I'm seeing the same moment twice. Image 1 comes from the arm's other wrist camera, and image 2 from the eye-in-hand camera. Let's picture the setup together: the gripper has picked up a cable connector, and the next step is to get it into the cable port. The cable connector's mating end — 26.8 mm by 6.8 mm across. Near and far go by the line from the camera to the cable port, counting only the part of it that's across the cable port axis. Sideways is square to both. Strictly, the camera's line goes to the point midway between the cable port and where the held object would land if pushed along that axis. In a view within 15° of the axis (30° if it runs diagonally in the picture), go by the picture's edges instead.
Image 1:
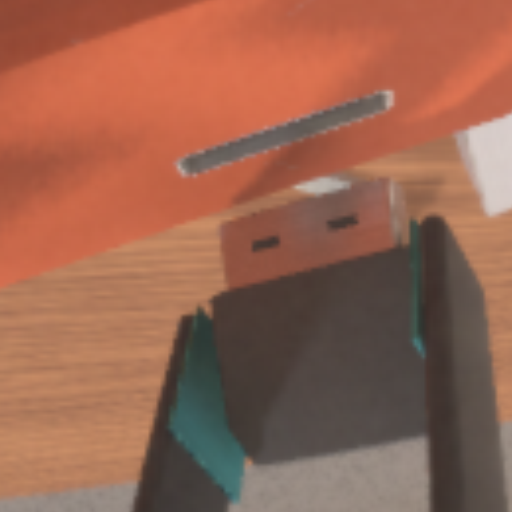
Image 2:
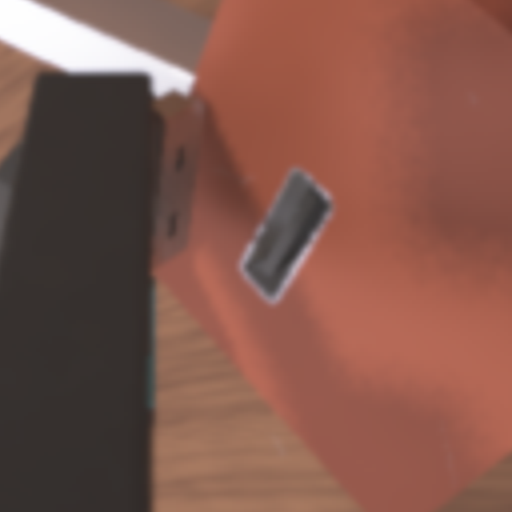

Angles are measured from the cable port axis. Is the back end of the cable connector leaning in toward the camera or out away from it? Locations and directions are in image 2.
toward

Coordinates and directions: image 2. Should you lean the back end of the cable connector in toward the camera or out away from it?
away

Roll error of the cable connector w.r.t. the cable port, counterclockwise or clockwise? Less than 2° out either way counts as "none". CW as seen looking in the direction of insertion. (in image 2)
counterclockwise

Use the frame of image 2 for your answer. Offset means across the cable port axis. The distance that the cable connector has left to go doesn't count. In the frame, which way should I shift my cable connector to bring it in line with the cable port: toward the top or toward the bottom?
bottom

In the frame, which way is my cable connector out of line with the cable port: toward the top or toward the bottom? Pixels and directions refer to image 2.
top

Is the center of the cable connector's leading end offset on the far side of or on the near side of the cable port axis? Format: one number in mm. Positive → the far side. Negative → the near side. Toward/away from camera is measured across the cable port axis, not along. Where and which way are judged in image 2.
6.0

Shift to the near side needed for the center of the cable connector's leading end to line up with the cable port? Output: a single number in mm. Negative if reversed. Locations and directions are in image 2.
6.0

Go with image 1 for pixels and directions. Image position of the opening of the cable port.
x=285, y=133

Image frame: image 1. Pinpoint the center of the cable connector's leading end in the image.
x=308, y=205

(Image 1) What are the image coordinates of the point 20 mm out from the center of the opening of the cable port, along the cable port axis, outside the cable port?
x=336, y=282

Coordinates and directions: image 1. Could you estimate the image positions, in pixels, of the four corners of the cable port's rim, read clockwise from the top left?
x=176, y=160, x=389, y=89, x=388, y=109, x=187, y=176

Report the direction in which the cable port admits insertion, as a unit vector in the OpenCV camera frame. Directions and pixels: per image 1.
[-0.33, -0.92, 0.19]

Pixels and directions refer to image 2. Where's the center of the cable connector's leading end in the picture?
x=179, y=171

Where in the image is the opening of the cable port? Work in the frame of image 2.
x=283, y=238

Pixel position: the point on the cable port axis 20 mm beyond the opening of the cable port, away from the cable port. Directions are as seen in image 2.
x=187, y=305

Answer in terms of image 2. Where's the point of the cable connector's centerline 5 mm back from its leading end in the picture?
x=158, y=183

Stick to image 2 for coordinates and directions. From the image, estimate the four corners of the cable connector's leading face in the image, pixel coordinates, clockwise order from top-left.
x=171, y=85, x=206, y=102, x=188, y=252, x=155, y=233

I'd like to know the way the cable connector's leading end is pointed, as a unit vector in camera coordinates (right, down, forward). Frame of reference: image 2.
[0.65, -0.32, 0.69]

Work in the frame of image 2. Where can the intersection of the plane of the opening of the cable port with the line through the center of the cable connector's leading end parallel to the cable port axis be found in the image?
x=204, y=157

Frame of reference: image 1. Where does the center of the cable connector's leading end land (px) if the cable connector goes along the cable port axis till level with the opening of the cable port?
x=296, y=171

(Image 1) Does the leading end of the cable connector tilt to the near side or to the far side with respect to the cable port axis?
far side

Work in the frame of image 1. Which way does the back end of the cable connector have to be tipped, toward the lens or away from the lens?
Away from the lens
